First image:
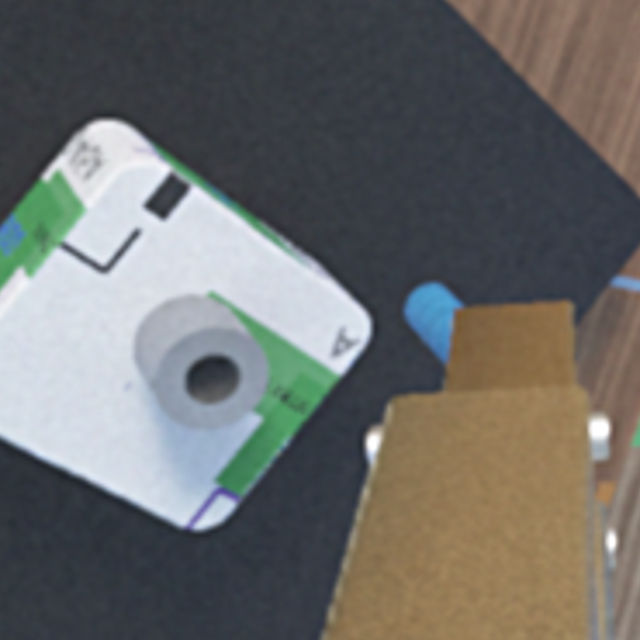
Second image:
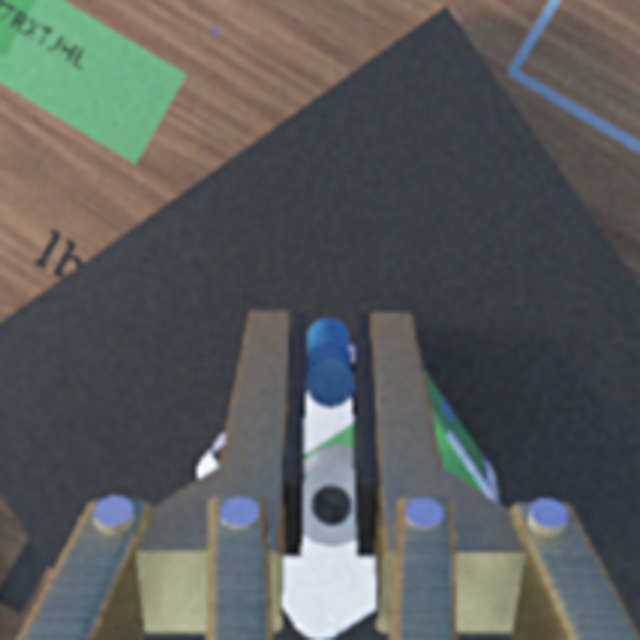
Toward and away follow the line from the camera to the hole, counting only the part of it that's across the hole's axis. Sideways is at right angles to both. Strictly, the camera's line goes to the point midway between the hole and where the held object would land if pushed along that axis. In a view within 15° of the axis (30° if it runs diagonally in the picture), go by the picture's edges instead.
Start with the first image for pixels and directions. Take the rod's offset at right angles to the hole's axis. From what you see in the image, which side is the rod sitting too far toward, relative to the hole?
The right
